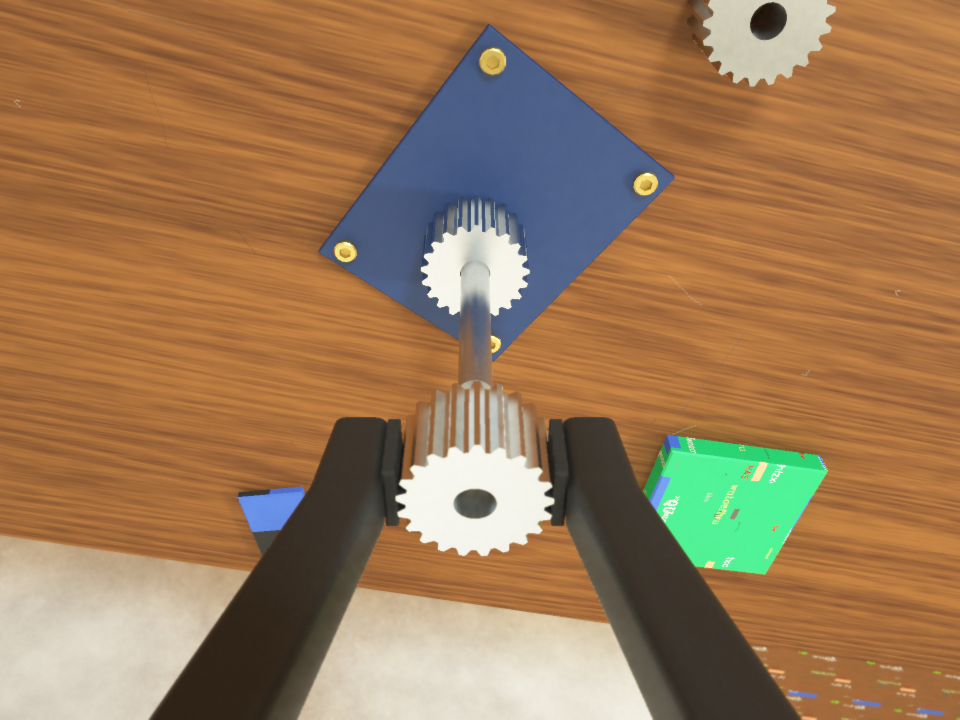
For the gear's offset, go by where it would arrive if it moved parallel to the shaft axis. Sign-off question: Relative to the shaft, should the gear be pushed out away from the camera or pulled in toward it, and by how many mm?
Out away from the camera, 1.1 mm
